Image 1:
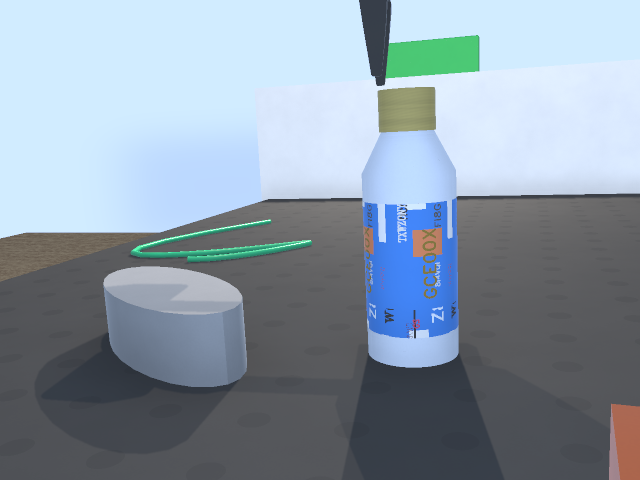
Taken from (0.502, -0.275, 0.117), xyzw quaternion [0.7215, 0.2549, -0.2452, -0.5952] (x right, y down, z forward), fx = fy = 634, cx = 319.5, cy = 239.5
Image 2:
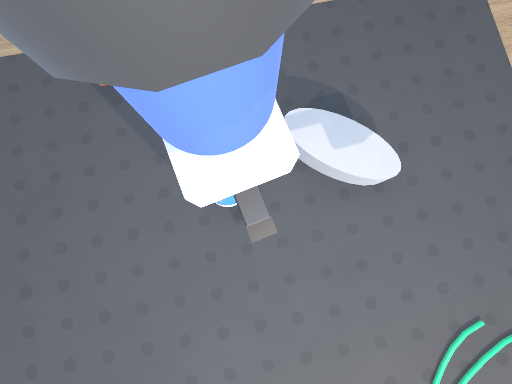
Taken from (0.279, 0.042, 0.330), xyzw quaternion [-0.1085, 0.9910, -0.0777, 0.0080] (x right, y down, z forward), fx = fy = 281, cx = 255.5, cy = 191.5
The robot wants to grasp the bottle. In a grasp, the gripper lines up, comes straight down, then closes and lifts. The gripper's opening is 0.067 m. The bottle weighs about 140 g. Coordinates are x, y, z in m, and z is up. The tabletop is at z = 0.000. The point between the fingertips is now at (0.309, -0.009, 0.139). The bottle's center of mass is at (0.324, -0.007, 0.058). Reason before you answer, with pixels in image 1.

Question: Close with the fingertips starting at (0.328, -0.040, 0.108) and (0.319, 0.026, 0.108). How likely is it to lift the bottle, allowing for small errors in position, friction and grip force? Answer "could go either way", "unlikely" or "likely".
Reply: Open fingertips: (374, 146) and (433, 140)
Their height above the table: 0.108 m
Way in: clear.
The fingers overlap it by 0.026 m from their tips.
Width at the pads: 0.031 m
Once gripped, the pads press on it about 25° from head-on.
Weight: about 140 g
Center of mass: (410, 242), 0.001 m horizontally from the middle of where it's gripped
The pads can hold that.
Answer: likely
